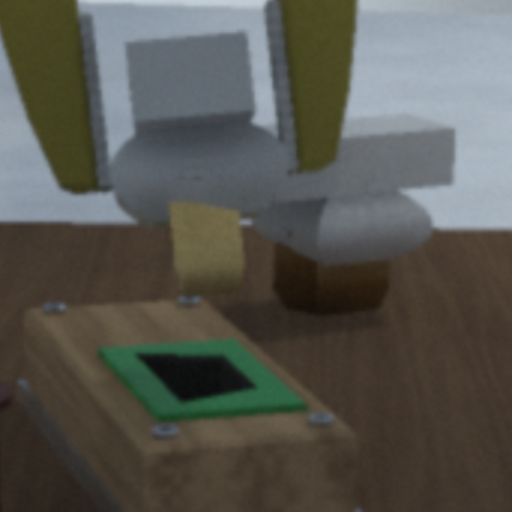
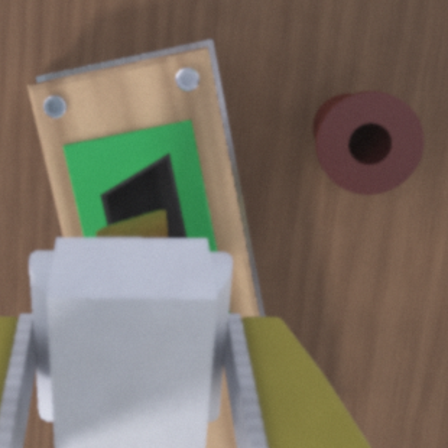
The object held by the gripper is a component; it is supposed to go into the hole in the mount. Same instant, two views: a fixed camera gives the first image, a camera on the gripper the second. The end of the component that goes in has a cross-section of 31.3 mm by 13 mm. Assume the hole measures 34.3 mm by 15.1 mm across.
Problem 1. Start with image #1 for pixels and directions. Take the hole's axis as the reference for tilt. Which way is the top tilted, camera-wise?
Away from the camera.
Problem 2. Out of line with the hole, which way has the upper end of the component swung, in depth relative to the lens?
Away from the lens
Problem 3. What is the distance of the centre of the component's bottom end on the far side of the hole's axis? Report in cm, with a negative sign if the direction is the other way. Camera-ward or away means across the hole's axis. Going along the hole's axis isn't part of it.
0.04
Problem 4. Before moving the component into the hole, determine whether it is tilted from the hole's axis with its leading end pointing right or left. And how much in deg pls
6.6 deg right
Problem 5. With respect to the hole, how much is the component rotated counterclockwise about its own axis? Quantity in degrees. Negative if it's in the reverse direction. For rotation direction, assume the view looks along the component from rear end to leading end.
-13.5
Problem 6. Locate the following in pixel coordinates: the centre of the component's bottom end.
(211, 292)
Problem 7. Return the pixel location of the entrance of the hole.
(198, 374)
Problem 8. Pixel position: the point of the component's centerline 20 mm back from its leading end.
(200, 190)
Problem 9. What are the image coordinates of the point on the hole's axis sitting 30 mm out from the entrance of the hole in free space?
(198, 224)
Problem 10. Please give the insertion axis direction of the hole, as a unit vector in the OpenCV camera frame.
[-0.04, 0.95, 0.30]
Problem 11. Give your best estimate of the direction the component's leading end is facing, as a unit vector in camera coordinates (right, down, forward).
[0.11, 0.99, 0.05]
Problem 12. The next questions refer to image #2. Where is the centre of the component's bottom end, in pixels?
(130, 263)
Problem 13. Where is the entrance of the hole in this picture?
(148, 239)
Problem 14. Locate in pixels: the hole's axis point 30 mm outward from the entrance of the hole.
(136, 286)
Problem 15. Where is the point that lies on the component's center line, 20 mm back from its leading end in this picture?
(130, 327)
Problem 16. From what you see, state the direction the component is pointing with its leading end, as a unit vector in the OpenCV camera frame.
[0.00, -0.47, 0.88]
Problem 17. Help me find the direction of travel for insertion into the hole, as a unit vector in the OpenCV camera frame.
[0.10, -0.20, 0.97]
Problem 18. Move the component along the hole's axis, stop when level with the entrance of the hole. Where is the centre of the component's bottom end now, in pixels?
(137, 240)
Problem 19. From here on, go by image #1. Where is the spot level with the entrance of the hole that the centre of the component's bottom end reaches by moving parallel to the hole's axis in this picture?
(211, 373)
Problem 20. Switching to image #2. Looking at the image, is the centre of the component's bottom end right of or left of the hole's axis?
left
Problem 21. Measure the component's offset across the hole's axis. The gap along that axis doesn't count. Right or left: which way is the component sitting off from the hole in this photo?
left
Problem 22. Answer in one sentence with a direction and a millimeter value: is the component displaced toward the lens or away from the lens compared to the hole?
It is displaced 0.9 mm away from the lens.
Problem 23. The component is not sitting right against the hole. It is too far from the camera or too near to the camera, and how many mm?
Too far from the camera, by 0.9 mm.
